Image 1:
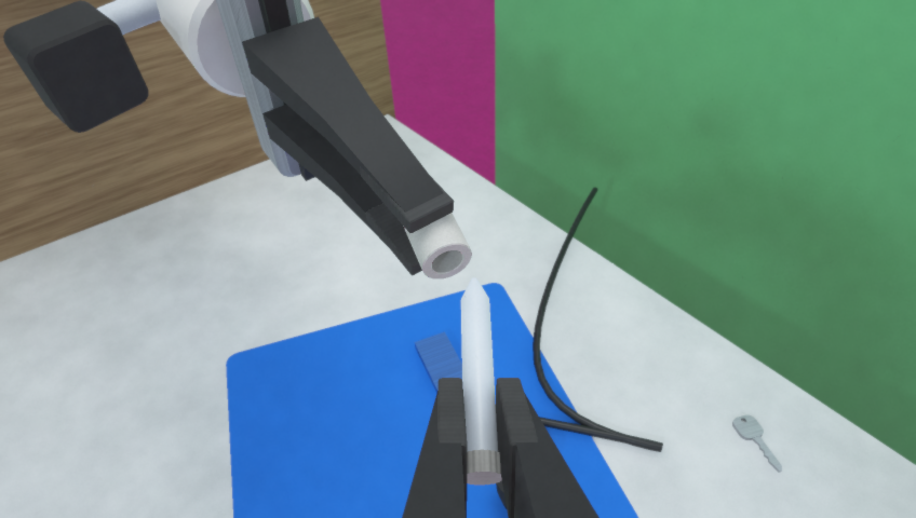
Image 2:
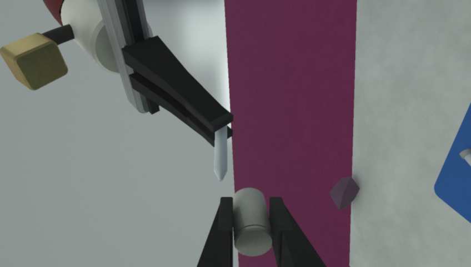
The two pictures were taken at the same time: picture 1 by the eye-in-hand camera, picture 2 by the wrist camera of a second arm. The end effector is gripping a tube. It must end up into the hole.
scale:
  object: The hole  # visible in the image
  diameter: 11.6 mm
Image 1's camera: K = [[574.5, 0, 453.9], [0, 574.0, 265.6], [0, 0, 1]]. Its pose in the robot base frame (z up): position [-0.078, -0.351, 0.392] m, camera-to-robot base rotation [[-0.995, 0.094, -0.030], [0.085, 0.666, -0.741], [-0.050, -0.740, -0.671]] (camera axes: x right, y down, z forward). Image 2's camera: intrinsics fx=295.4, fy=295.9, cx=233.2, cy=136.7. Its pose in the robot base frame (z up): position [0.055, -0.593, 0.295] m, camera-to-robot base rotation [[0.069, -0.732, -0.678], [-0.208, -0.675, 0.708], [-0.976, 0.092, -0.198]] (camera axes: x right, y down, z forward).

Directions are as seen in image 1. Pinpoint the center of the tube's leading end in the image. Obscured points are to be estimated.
[474, 279]
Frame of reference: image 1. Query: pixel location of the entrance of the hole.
[447, 262]
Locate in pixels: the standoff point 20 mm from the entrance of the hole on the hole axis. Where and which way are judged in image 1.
[468, 306]
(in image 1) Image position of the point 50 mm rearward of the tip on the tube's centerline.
[480, 437]
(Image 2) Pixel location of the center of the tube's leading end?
[220, 180]
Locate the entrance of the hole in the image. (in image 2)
[248, 200]
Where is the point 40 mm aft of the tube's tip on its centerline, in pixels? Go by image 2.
[221, 133]
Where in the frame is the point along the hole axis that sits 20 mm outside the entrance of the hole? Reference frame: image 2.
[245, 179]
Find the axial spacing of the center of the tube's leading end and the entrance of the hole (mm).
20.8 mm
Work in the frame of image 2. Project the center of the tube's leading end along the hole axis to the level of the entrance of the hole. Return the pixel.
[220, 202]
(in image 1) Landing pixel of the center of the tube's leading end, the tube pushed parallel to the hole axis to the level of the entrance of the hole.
[451, 232]
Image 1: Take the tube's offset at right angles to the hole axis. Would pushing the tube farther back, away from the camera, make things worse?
No
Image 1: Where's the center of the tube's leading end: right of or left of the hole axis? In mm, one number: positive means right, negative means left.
+5.4
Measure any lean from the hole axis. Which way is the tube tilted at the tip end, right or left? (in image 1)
Right
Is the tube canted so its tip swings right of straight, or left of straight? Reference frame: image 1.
Right
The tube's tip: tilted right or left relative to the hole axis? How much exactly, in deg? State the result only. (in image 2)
left, 2°
